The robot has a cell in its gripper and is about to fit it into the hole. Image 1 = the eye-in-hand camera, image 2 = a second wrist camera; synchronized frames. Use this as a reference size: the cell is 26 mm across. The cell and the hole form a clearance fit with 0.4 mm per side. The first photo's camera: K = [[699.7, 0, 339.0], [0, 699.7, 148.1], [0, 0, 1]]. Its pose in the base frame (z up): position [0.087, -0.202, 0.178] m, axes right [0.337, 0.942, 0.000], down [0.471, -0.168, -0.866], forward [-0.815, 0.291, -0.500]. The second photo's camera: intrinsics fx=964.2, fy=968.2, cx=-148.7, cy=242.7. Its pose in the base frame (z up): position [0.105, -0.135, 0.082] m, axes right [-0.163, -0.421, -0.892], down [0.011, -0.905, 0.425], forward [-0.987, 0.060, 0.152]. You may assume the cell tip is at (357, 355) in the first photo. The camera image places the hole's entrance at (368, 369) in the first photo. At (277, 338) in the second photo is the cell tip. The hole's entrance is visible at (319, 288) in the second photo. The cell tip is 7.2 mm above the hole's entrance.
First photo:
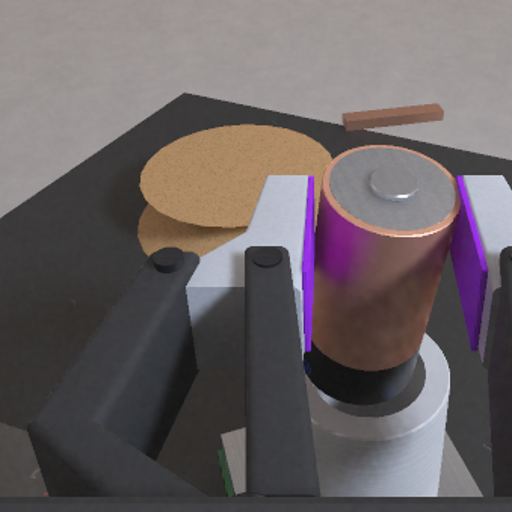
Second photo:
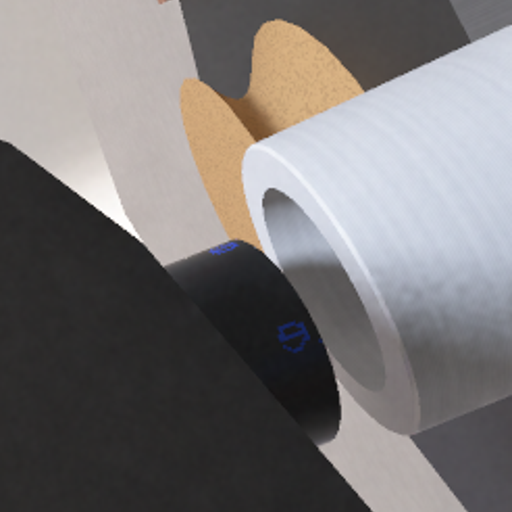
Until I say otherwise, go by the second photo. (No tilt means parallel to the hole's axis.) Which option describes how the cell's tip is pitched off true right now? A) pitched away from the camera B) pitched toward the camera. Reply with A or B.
A
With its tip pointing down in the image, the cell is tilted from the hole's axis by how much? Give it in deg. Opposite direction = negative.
2
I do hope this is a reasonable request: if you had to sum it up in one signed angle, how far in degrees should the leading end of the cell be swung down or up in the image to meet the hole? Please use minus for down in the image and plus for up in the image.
+2°
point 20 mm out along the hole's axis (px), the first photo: (370, 305)
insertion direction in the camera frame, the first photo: [0.00, 0.87, 0.50]
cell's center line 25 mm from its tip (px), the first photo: (373, 279)
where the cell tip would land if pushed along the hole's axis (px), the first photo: (356, 377)
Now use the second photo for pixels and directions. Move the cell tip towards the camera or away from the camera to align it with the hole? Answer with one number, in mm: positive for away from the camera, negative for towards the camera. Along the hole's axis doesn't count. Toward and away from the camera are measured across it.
0
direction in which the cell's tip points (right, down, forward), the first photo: [-0.11, 0.80, 0.59]
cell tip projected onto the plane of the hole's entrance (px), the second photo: (335, 314)
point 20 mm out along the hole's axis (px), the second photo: (163, 356)
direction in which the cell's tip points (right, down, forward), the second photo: [0.93, -0.36, -0.01]
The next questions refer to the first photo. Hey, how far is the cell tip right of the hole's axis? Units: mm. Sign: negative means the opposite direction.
-3
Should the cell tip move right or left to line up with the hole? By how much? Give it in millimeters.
3 mm right
